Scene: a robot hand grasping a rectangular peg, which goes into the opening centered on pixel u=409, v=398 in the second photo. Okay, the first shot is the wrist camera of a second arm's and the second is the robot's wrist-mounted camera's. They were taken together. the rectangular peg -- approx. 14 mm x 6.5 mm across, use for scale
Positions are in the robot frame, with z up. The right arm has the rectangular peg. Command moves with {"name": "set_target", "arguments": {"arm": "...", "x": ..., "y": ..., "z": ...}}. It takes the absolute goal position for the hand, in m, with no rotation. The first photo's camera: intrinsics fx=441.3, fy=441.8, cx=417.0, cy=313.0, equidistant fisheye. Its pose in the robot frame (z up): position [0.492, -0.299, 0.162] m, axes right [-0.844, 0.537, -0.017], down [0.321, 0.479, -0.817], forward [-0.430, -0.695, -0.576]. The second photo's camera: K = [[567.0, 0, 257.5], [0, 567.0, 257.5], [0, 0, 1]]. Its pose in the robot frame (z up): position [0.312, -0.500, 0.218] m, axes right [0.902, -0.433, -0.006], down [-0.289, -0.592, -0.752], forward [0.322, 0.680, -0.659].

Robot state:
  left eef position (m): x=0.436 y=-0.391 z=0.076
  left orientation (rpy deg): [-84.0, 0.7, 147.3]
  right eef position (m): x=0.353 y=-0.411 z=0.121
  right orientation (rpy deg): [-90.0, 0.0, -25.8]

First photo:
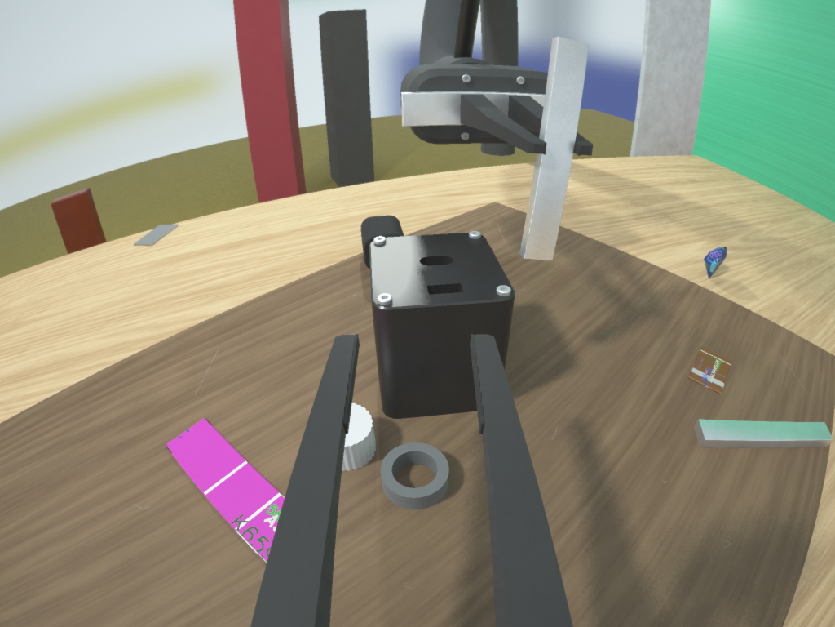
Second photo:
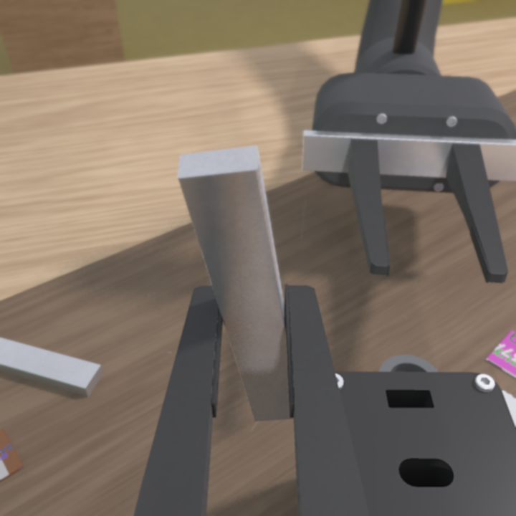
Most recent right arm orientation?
[-90.0, 0.0, -25.8]
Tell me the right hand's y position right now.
-0.411
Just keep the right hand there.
{"name": "set_target", "arguments": {"arm": "right", "x": 0.353, "y": -0.411, "z": 0.121}}
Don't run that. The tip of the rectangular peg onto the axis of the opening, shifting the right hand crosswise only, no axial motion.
{"name": "set_target", "arguments": {"arm": "right", "x": 0.395, "y": -0.421, "z": 0.121}}
